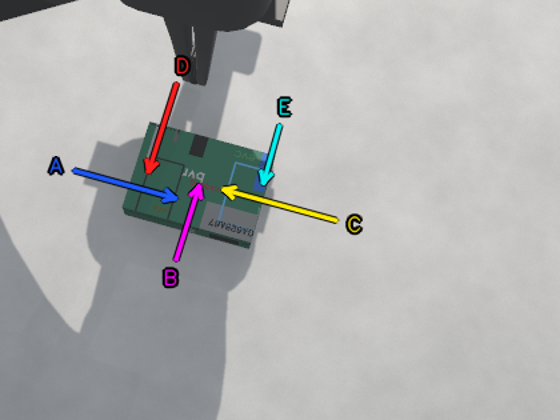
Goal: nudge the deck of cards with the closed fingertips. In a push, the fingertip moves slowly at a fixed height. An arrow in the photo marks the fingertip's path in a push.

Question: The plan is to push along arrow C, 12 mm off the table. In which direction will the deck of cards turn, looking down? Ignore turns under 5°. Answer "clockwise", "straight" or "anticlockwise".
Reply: straight
